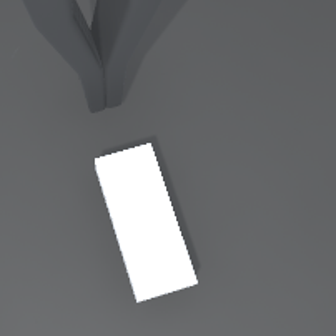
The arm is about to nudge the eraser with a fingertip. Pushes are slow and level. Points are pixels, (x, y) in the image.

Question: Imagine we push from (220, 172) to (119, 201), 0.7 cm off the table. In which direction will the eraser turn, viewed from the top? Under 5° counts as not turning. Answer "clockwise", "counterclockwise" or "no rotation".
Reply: counterclockwise
